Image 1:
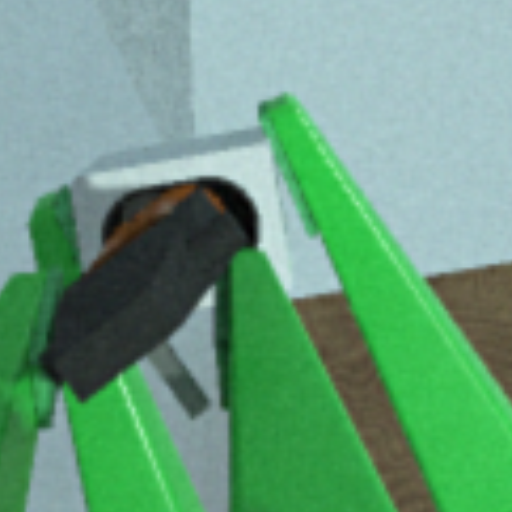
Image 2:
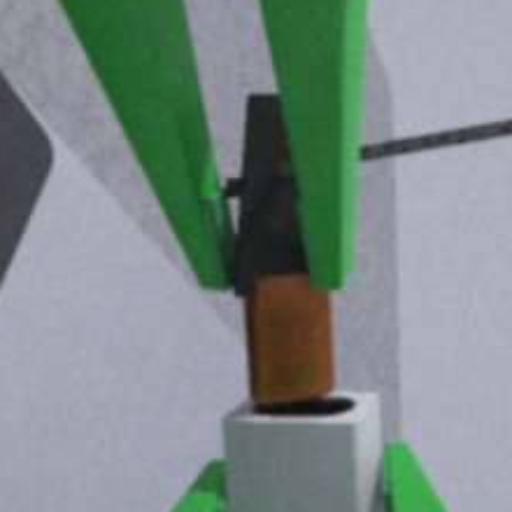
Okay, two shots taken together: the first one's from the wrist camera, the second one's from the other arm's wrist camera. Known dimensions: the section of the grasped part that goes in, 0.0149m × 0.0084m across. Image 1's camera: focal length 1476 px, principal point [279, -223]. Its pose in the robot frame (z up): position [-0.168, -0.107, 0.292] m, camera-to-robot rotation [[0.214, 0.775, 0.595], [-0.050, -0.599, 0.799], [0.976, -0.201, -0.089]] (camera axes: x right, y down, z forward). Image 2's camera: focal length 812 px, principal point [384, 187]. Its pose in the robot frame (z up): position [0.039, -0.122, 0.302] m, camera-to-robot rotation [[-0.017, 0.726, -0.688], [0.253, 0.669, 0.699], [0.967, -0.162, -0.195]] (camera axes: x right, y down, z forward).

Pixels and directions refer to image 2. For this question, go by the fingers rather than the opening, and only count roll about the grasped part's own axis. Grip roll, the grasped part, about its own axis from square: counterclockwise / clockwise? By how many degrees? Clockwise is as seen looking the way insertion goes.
31° counterclockwise

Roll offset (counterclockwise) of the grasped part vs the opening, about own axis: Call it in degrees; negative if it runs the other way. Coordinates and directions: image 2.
27

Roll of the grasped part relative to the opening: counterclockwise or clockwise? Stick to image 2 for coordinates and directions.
Counterclockwise

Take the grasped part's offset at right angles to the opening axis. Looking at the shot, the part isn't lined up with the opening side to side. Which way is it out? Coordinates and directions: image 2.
Left

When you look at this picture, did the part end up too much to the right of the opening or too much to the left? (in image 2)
left

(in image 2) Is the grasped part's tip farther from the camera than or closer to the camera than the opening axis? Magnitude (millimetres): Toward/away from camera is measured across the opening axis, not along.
1 mm farther

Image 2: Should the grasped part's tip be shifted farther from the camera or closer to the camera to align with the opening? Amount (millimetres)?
1 mm closer

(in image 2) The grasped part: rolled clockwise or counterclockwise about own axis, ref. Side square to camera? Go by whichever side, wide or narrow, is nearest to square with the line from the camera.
Counterclockwise
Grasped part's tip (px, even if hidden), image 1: [164, 239]
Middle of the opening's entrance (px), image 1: [180, 234]
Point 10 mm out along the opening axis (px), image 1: [174, 249]
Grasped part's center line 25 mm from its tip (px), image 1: [144, 283]
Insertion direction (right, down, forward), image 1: [0.00, 0.15, 0.99]
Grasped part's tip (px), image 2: [292, 393]
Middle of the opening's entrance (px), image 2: [303, 406]
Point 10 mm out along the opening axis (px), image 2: [299, 347]
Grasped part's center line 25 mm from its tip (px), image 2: [284, 246]
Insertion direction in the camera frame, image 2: [0.05, 1.00, 0.03]
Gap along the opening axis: 2 mm
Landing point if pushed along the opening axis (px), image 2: [293, 405]
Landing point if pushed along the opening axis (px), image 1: [166, 236]

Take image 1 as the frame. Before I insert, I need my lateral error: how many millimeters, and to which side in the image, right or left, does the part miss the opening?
2 mm, left

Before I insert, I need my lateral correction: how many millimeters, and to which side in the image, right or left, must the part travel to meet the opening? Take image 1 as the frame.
2 mm, right
